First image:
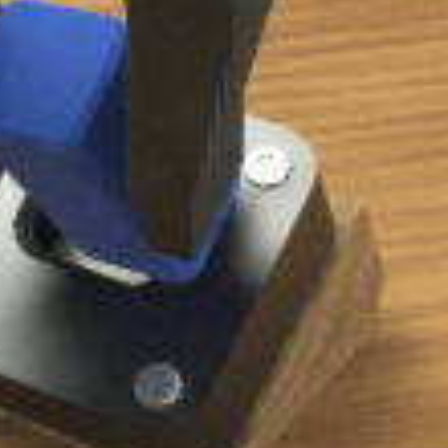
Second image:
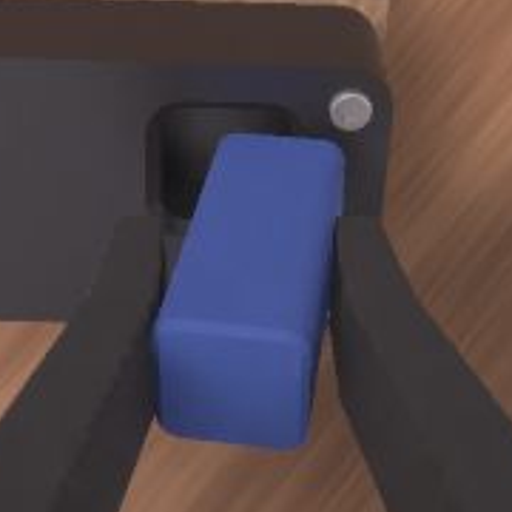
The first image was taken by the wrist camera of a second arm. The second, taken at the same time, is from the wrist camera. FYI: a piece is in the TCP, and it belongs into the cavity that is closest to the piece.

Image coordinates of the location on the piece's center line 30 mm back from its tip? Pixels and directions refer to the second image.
[243, 336]
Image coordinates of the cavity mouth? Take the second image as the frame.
[224, 172]
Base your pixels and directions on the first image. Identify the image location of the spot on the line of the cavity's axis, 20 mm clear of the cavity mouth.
[77, 134]
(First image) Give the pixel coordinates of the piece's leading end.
[161, 213]
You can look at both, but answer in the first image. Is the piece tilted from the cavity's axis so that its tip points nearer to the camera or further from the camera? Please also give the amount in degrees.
nearer, 6°
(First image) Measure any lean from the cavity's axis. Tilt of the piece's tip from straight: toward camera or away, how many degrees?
Toward, 6°
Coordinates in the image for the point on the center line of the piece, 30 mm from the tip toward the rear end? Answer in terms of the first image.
[67, 105]
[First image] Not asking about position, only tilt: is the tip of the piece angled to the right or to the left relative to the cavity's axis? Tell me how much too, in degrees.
right, 7°
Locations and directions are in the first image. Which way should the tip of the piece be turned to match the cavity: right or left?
Left
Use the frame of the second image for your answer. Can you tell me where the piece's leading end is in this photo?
[280, 187]
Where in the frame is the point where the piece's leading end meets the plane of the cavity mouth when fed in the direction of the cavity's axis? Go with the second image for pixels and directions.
[280, 176]
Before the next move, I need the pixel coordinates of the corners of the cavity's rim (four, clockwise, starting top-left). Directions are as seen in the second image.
[160, 113], [293, 117], [285, 228], [159, 225]
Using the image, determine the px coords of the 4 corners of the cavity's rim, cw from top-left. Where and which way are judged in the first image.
[80, 118], [207, 162], [145, 284], [19, 237]
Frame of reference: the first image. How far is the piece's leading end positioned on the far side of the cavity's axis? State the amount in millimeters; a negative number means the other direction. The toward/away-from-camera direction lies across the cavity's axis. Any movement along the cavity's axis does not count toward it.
-6
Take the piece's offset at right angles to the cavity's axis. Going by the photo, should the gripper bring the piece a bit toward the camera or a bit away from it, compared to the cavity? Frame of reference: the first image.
A bit away from the camera, 6 mm.
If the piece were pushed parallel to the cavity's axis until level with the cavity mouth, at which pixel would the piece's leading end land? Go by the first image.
[165, 222]
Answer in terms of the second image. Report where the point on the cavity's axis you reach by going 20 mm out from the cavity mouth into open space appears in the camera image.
[223, 260]
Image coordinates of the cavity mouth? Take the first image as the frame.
[112, 200]
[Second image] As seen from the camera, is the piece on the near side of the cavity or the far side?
far
